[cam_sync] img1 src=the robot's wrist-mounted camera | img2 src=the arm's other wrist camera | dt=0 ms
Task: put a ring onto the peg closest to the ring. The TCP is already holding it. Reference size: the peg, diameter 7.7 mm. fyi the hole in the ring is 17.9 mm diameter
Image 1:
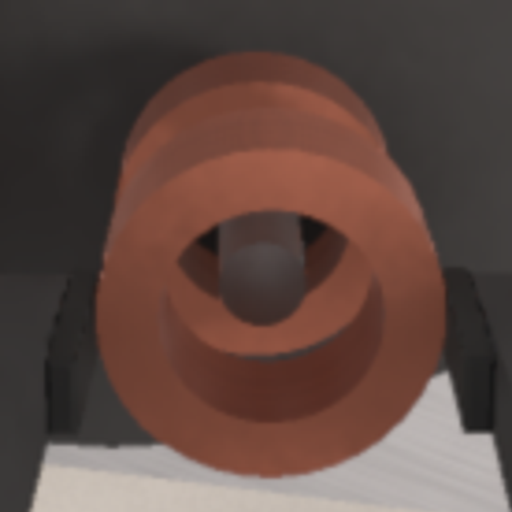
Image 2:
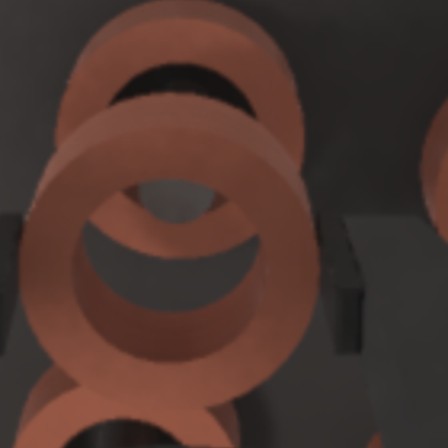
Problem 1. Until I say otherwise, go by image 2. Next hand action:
It's lined up and straight, so guide it straight on.
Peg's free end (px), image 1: (262, 285)
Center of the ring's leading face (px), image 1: (268, 263)
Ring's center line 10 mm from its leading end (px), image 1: (271, 303)
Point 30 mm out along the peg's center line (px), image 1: (271, 423)
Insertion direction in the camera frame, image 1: [-0.06, -0.30, 0.95]
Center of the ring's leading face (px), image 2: (172, 228)
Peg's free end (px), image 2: (176, 187)
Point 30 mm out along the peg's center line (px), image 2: (169, 290)
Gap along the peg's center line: 3.4 mm
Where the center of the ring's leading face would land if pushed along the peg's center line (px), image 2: (172, 217)
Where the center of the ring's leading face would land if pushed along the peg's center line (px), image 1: (267, 250)
